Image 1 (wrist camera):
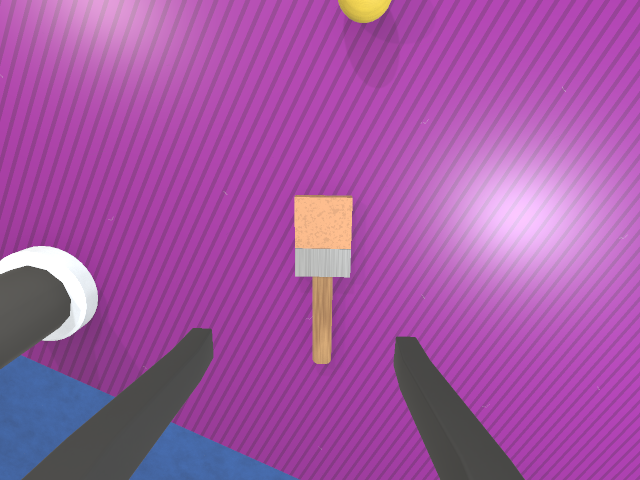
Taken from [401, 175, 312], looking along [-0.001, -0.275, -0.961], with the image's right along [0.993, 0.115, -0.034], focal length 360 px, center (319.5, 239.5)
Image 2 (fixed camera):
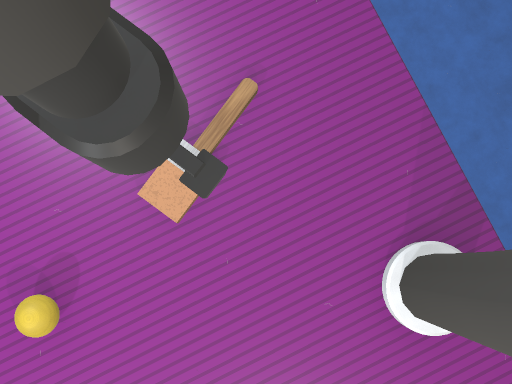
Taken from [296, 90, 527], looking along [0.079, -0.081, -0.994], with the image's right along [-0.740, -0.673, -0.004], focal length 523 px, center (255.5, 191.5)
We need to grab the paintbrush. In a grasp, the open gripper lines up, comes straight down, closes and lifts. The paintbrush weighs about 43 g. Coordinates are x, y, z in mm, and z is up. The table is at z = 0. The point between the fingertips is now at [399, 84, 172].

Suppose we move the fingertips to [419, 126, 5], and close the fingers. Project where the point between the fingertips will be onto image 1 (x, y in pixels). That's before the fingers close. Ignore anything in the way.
[346, 199]

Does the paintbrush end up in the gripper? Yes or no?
No

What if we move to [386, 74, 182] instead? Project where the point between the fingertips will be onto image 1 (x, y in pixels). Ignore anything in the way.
[269, 376]

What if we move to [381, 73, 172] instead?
[260, 364]

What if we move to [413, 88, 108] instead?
[334, 285]

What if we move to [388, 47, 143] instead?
[281, 374]

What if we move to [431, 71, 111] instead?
[359, 316]

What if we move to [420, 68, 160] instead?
[345, 367]

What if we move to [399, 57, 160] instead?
[299, 381]
